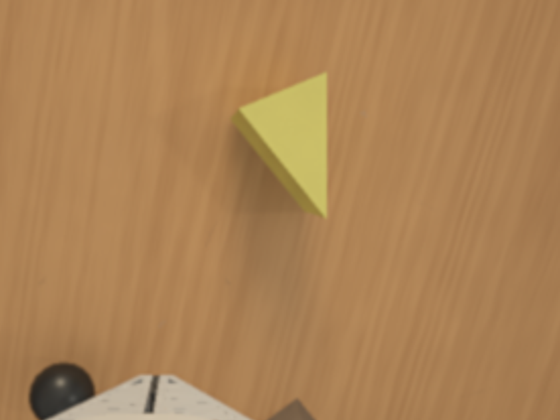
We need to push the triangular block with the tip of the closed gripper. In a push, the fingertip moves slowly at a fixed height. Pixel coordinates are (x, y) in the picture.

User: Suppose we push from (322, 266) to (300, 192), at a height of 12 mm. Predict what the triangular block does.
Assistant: It slides along with almost no turn.
